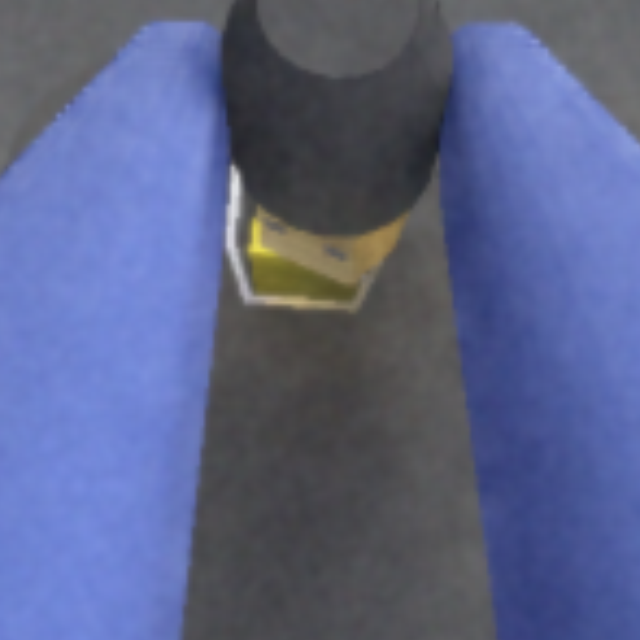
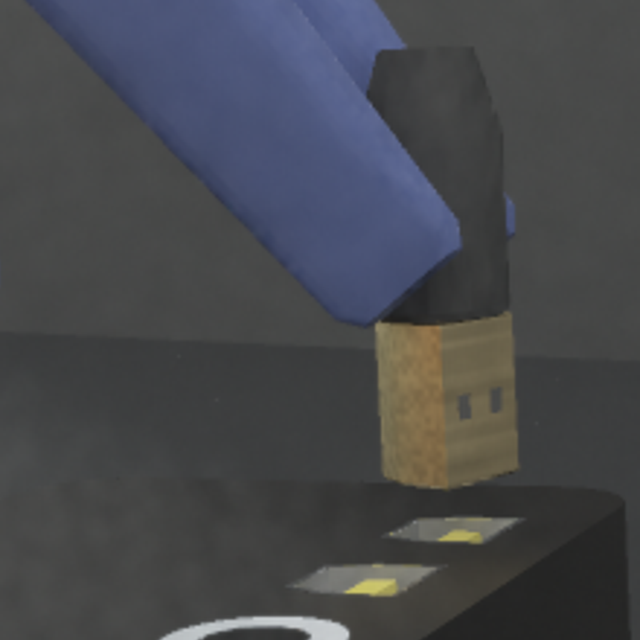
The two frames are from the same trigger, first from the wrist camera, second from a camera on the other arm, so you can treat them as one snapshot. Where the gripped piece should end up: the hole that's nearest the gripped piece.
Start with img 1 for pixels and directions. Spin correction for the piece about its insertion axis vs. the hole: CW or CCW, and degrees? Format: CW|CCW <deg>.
CCW 19.8
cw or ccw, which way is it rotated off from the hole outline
cw
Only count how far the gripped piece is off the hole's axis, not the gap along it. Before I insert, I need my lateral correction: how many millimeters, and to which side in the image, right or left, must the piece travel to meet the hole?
1.4 mm, left
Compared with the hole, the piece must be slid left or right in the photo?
Left
